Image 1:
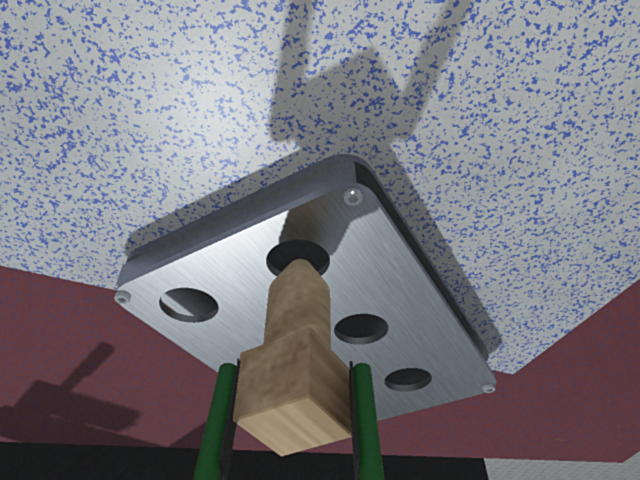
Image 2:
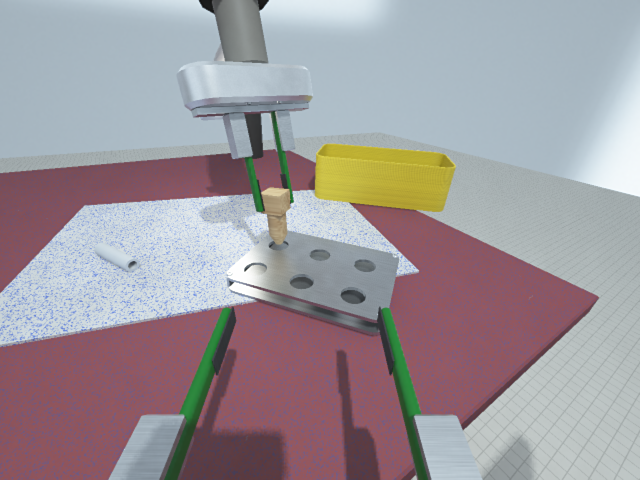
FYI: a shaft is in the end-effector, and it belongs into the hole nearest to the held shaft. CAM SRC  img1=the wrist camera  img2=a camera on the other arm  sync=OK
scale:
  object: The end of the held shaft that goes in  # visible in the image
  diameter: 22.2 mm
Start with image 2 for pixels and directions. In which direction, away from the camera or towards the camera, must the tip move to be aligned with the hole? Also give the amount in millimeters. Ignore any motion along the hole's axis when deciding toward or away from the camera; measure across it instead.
towards, 0.5 mm

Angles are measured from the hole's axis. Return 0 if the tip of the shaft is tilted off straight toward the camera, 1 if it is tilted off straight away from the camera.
0

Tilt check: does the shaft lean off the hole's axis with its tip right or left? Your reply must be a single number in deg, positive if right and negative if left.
3
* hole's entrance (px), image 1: (298, 261)
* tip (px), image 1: (300, 266)
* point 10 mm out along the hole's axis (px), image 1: (297, 282)
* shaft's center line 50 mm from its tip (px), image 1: (295, 382)
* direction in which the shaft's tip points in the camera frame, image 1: [0.00, -0.67, 0.74]
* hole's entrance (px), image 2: (278, 245)
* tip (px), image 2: (279, 243)
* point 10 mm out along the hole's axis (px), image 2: (278, 237)
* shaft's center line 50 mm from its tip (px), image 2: (275, 204)
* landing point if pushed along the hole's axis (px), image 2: (279, 244)
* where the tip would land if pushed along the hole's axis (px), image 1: (300, 261)

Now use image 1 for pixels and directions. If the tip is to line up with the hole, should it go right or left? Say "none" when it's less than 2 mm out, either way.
none

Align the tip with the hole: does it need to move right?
no

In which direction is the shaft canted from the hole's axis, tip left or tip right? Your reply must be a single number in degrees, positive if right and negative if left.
1
